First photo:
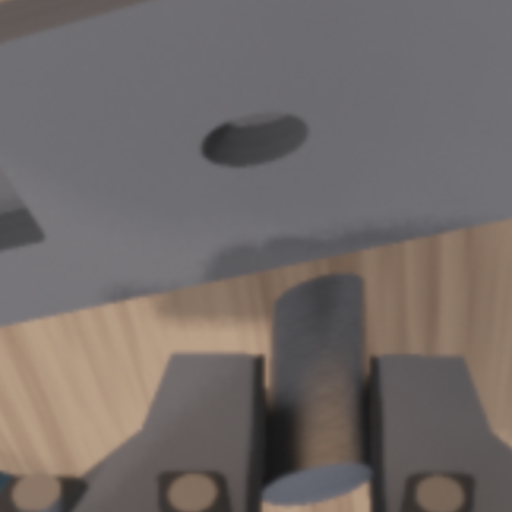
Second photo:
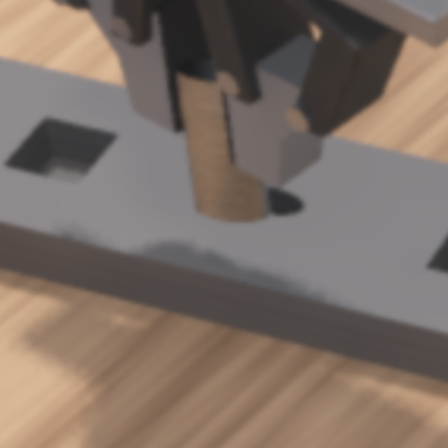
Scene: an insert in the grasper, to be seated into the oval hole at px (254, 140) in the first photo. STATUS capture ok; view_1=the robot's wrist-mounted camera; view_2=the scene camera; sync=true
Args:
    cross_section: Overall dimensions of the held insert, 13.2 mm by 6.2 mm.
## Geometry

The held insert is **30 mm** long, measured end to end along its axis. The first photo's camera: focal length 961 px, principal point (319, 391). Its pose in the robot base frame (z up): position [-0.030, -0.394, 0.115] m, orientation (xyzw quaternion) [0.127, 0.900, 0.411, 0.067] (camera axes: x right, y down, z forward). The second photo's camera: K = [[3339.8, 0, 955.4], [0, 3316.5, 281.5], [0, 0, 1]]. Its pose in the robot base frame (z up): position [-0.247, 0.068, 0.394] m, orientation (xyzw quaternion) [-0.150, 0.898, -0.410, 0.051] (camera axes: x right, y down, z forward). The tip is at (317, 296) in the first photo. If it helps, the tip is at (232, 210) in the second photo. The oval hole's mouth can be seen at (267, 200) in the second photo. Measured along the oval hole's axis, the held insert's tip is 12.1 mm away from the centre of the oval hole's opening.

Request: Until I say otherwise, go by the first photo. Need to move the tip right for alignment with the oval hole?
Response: no
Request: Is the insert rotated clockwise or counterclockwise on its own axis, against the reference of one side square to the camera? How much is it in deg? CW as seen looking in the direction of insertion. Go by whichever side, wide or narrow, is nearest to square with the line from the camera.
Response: counterclockwise, 27°
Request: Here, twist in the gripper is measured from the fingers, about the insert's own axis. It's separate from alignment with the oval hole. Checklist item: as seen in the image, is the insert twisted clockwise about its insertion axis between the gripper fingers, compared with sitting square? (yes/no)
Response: No
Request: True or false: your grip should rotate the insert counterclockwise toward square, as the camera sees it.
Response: False
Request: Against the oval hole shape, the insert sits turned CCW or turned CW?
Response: CCW
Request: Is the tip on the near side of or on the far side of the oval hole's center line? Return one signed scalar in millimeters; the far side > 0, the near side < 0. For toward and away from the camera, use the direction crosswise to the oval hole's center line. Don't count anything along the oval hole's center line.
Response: +14.7
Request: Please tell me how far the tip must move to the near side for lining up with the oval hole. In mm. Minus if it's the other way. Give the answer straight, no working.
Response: +14.7
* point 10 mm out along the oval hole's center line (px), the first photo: (249, 189)
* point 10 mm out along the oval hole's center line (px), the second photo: (261, 156)
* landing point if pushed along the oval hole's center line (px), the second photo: (240, 263)
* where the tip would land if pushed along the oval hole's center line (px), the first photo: (319, 235)
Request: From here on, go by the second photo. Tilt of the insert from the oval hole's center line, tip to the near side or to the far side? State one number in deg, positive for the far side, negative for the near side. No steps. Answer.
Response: 0
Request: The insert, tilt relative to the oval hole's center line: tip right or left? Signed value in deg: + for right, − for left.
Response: -1
